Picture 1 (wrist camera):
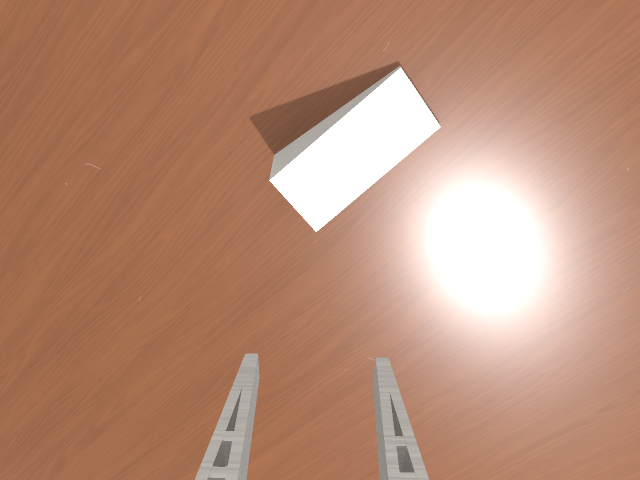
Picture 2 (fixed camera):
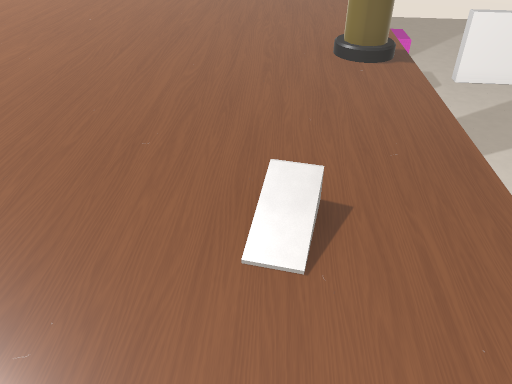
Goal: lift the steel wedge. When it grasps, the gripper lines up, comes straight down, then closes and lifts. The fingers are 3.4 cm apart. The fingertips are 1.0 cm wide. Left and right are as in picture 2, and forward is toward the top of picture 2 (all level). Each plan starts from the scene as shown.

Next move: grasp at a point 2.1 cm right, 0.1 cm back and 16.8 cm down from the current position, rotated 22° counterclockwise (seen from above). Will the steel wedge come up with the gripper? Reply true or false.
false

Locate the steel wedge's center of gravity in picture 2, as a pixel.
(288, 206)

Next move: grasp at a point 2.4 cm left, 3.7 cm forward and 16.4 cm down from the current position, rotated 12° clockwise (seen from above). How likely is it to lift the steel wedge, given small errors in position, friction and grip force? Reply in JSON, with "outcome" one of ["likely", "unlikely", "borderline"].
{"outcome": "unlikely"}

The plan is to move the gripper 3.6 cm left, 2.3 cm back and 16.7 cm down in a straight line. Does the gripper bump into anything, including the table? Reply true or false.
true
